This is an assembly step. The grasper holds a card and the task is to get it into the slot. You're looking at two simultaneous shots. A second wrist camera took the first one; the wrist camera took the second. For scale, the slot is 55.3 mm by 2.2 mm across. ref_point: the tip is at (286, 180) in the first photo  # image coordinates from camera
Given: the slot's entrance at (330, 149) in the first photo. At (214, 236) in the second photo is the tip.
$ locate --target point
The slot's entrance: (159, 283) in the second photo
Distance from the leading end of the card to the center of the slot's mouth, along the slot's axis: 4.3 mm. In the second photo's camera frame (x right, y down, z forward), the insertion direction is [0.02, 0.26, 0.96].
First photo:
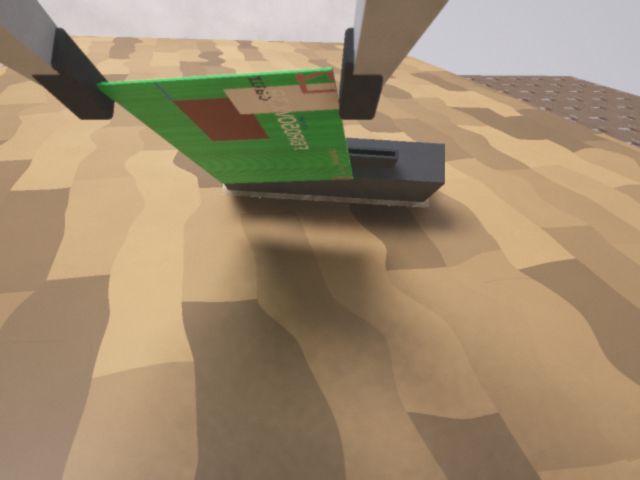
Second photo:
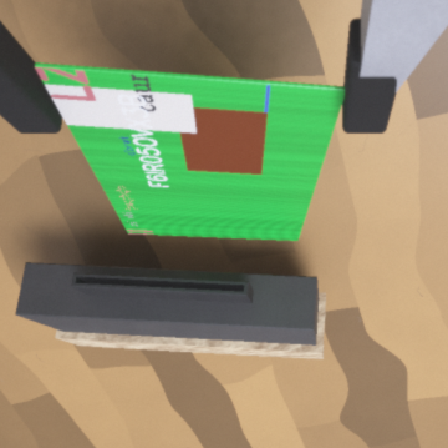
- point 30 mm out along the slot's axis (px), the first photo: (334, 121)
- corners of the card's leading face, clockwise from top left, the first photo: (225, 181), (349, 177), (349, 179), (225, 183)
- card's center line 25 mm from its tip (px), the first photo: (272, 161)
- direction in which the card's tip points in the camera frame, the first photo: [0.13, 0.15, 0.98]
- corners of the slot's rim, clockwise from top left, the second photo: (76, 276), (243, 284), (243, 291), (75, 282)
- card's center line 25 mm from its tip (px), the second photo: (211, 206)
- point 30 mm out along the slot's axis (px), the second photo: (127, 257)
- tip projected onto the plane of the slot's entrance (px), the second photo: (217, 240)
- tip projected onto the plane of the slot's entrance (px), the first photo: (286, 183)
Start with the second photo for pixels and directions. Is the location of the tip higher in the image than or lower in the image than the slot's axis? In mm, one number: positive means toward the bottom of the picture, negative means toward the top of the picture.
-14.7
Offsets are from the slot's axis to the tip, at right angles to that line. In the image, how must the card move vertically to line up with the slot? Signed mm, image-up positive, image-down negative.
-14.7 mm
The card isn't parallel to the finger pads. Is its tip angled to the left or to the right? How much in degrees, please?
7° left
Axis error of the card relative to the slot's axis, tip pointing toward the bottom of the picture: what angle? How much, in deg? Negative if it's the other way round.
0
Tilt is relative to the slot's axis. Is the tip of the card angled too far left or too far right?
Too far left
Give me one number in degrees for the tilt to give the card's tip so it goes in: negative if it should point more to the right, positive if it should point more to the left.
-9°
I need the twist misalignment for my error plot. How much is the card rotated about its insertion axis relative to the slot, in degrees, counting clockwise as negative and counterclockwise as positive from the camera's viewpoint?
3°
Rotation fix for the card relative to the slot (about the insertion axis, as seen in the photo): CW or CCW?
CW
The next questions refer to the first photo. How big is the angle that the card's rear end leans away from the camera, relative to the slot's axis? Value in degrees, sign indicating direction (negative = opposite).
-1
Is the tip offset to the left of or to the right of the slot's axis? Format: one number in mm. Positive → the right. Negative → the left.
-17.9
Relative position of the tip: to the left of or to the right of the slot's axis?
left
